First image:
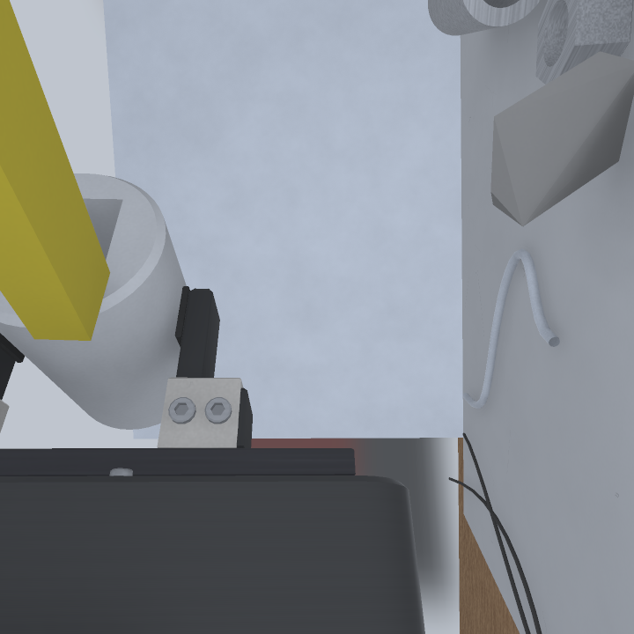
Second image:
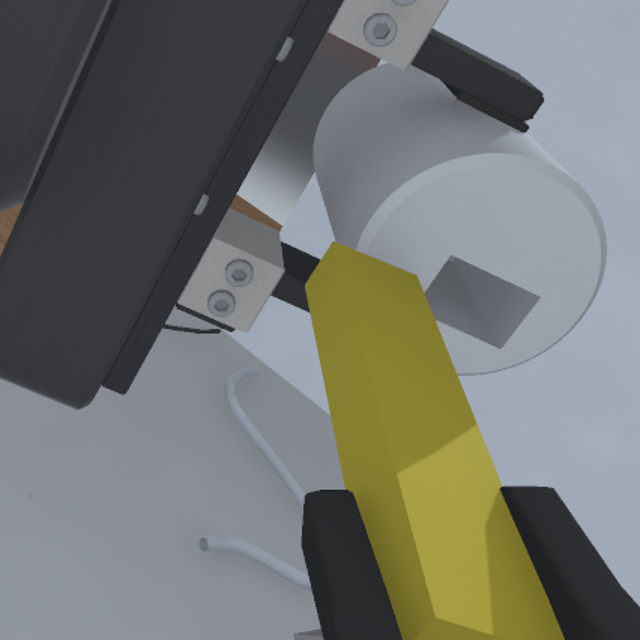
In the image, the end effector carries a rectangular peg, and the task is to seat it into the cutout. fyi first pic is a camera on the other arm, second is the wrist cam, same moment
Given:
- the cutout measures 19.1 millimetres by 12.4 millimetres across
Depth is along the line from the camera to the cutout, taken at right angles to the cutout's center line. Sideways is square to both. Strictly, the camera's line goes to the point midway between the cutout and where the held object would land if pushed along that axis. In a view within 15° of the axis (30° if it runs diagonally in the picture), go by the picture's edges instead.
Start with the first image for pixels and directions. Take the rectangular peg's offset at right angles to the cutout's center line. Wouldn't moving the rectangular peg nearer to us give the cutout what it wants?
No
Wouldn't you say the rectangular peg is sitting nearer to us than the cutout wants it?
Yes
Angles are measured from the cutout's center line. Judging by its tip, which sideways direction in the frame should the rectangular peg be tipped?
Right
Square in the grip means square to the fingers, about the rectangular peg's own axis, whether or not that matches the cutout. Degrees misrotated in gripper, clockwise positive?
+24°
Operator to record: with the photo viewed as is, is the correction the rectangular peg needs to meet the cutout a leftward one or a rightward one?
Rightward
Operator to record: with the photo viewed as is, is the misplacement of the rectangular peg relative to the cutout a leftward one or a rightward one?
Leftward
